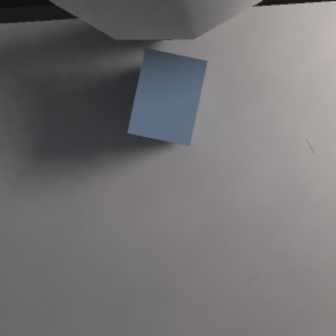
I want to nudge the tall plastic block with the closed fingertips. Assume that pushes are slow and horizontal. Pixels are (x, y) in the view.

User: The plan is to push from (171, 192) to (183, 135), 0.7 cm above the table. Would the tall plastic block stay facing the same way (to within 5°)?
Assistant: No.
